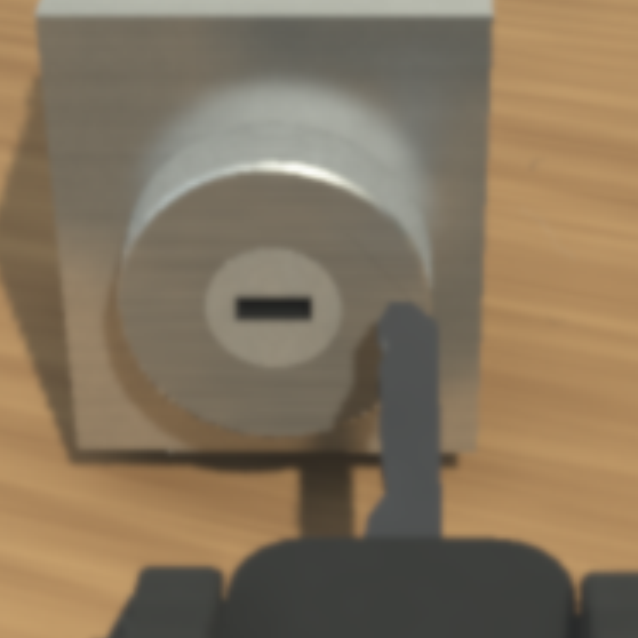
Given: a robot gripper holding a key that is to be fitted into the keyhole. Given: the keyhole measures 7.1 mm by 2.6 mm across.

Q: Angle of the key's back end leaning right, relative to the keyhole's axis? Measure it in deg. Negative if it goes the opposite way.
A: 1
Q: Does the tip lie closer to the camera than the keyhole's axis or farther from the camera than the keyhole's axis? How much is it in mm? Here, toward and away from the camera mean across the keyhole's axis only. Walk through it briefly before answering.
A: Tip at [400, 311], keyhole at [273, 308]
Gap along the axis ≈ 4.8 mm
Pushed straight in, it lands at [400, 285]
Its miss has a component of 31.6 px closer to the camera
Scale that way ≈ 9.45 px/mm
Offset = 31.6 / 9.45 = 3.3 mm
Answer: 3.3 mm closer
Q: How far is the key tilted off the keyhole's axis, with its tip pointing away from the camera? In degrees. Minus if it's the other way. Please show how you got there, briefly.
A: Tip at [400, 311]
30 mm back along its center line: [400, 539]
If it were straight, that would be at [397, 505]
The difference has a component of 35.3 px farther from the camera
At about 10.17 px/mm, that's 35.3 / 10.17 = 3.5 mm
Its back end leans asin(3.5 / 30) = 7° that way, so its tip points closer to the camera
Answer: -7
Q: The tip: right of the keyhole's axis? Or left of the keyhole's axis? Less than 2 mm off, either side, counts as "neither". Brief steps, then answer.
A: Tip at [400, 311], keyhole at [273, 308]
Gap along the axis ≈ 4.8 mm
Pushed straight in, it lands at [400, 285]
Its miss has a component of 125.9 px right
Scale that way ≈ 10.82 px/mm
Offset = 125.9 / 10.82 = 11.6 mm
Answer: Right
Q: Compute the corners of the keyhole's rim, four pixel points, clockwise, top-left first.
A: [234, 296], [311, 296], [311, 321], [235, 320]
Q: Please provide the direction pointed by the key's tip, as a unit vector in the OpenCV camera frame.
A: [0.03, -0.70, 0.71]
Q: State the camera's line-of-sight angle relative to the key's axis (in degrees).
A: 37
